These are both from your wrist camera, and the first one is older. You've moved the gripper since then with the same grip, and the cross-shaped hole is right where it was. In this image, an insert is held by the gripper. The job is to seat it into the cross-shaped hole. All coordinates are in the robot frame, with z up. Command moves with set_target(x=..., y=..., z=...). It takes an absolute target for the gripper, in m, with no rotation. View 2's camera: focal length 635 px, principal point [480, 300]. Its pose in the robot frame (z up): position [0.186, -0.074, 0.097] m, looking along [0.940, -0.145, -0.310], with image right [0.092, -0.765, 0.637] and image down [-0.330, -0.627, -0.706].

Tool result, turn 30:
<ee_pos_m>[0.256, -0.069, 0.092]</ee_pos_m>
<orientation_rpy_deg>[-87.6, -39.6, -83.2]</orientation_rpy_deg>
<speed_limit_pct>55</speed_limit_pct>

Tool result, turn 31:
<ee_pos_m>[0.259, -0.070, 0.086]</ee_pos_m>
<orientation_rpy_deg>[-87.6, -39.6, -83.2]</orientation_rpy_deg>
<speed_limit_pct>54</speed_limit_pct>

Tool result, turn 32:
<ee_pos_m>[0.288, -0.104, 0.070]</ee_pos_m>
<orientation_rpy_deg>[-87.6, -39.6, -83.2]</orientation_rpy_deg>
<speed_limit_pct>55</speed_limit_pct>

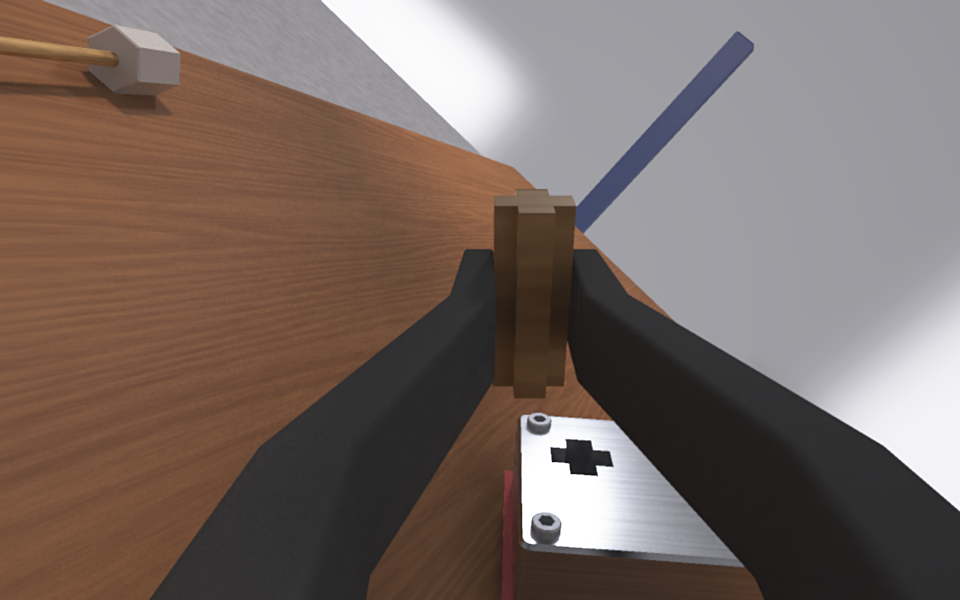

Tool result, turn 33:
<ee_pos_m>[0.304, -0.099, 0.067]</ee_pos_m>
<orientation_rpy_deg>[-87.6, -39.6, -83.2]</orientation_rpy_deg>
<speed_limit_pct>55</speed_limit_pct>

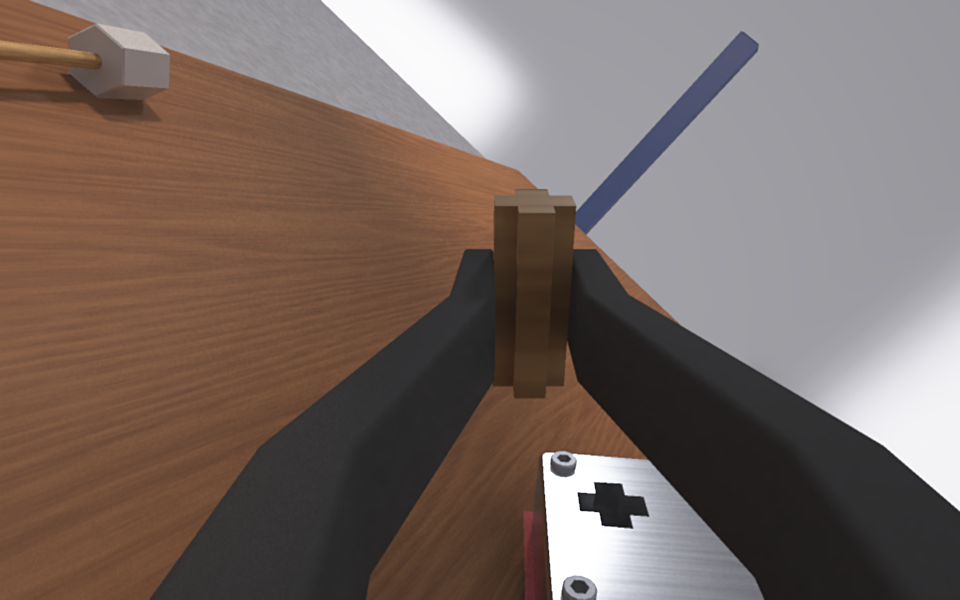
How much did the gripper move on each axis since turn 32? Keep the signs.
[0.016, 0.005, -0.003]
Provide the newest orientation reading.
[-87.6, -39.6, -83.2]
